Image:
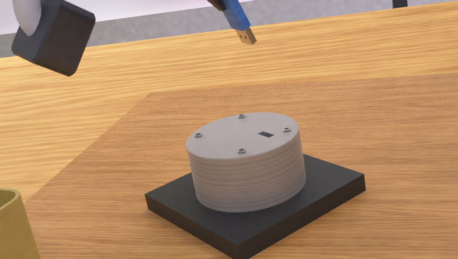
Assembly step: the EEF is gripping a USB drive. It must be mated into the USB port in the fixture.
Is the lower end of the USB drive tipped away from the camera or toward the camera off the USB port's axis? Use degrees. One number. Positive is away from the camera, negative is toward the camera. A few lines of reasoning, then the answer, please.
If it were straight, the USB drive would be seen about 76° from end-on
It's seen about 64° from end-on
Its tail end leans 76 - 64 = 12° toward the camera, so its lower end points away from the camera
=> +12
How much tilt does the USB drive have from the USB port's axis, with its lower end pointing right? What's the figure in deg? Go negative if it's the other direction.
+17
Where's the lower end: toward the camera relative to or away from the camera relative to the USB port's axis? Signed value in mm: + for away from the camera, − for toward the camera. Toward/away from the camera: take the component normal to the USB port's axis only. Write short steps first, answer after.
Lower end at (249, 42), USB port at (265, 134)
Gap along the axis ≈ 63.7 mm
Pushed straight in, it lands at (264, 132)
Its miss has a component of 2.6 px away from the camera
Scale that way ≈ 0.56 px/mm
Offset = 2.6 / 0.56 = 4.6 mm
=> +4.6
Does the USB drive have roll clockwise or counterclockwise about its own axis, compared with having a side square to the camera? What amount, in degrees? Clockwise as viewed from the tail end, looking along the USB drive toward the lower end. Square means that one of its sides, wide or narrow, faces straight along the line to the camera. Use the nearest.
counterclockwise, 27 deg
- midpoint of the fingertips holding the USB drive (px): (229, 4)
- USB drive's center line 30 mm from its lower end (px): (229, 3)
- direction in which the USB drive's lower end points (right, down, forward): [0.44, 0.73, 0.53]
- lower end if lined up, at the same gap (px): (251, 43)
